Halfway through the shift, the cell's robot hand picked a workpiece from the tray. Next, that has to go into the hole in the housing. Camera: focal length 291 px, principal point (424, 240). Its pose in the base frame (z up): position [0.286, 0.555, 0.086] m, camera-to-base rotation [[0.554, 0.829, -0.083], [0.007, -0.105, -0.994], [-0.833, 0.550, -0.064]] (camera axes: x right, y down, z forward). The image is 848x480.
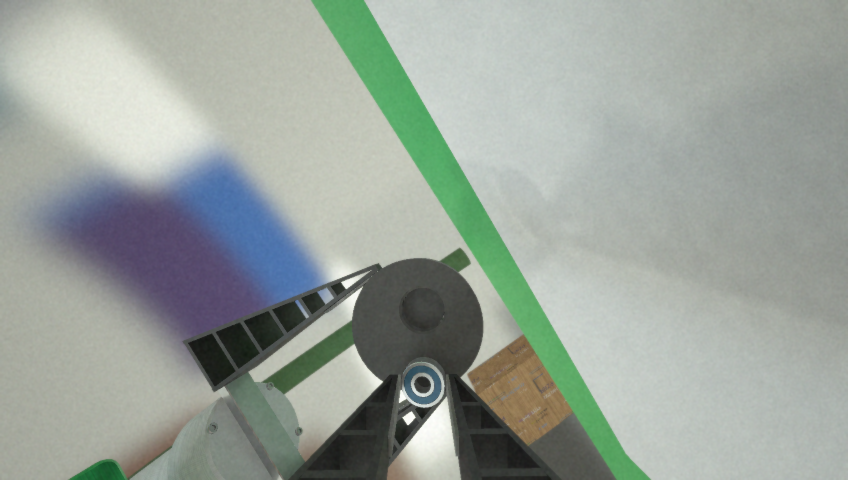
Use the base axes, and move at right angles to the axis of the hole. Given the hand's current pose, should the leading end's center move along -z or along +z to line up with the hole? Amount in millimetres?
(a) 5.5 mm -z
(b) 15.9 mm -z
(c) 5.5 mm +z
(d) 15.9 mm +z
b
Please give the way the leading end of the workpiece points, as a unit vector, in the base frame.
[0.04, -0.98, -0.17]
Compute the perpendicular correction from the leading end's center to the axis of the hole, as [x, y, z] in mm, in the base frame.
[-25.8, 1.8, -15.9]
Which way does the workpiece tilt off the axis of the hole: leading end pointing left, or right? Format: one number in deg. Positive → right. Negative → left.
4
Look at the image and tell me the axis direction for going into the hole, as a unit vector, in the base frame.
[0.00, -0.99, -0.11]
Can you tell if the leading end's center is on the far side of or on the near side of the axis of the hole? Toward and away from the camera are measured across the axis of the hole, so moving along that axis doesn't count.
Far side
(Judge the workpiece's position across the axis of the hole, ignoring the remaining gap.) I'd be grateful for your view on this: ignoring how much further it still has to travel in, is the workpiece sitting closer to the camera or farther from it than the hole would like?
farther
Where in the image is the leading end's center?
(424, 378)
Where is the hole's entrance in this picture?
(422, 309)
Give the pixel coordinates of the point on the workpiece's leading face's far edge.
(418, 399)
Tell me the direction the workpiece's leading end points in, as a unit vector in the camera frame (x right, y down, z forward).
[0.16, 0.04, 0.99]
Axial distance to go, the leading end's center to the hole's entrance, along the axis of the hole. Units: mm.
Unclear when looking along the axis: about 0 to 12 mm. A look from the side would help.
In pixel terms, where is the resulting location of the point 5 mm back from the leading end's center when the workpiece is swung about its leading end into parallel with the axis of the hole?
(423, 383)
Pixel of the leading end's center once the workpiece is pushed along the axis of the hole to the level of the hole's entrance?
(425, 377)
